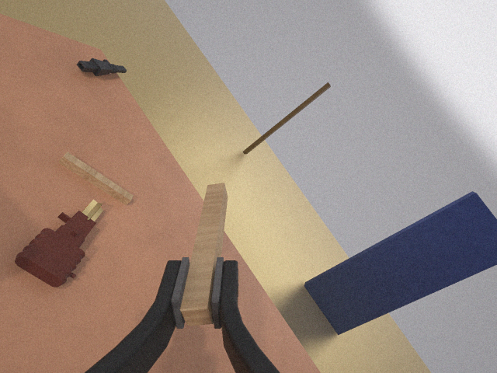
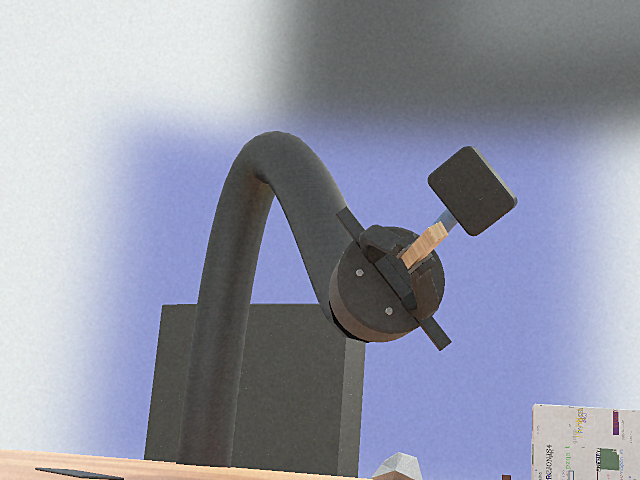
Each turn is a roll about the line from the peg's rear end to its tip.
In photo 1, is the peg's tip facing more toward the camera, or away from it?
Away

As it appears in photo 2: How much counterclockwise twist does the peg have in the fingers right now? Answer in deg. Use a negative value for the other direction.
-8.9

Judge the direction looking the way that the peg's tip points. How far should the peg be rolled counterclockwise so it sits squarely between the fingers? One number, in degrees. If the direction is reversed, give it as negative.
-8.9
